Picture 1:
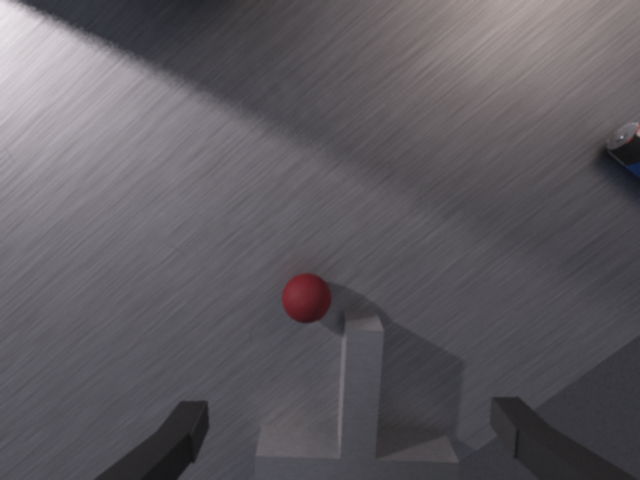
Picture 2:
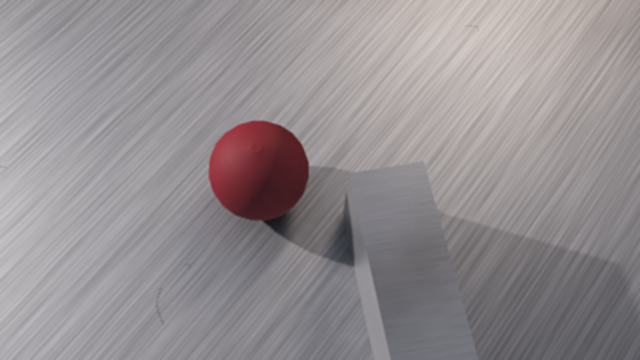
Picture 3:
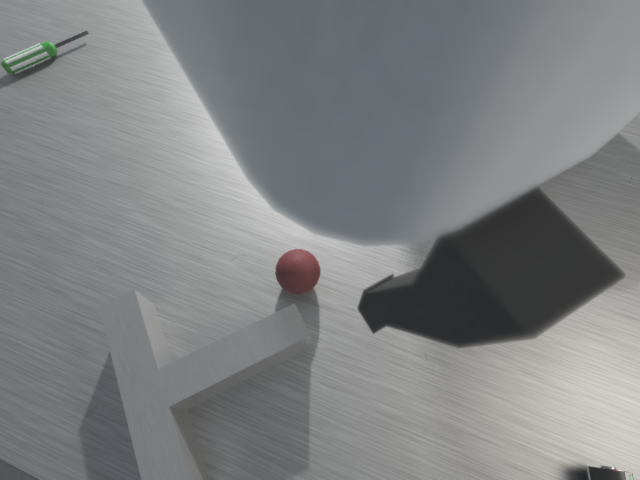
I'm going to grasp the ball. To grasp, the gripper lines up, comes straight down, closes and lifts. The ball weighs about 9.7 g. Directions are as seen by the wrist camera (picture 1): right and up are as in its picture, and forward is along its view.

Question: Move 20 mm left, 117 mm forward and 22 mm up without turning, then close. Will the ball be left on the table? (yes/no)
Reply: no

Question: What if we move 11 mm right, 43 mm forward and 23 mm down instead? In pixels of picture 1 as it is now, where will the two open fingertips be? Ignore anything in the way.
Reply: (257, 425) and (475, 422)
